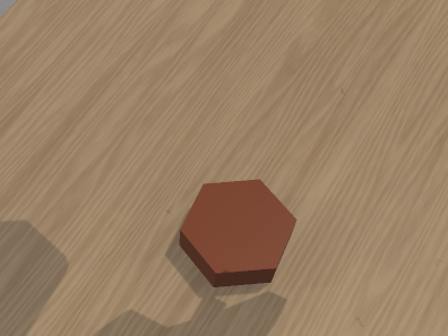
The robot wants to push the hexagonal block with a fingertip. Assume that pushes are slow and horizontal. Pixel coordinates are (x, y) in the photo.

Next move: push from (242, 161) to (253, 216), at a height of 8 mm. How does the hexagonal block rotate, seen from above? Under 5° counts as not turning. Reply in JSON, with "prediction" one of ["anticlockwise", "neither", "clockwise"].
{"prediction": "clockwise"}
